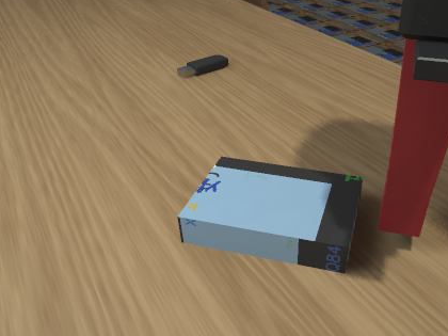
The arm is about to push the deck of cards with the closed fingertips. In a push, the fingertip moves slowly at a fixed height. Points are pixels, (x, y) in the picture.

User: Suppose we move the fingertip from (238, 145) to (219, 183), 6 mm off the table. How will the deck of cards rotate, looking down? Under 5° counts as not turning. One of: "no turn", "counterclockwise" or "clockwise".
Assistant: counterclockwise
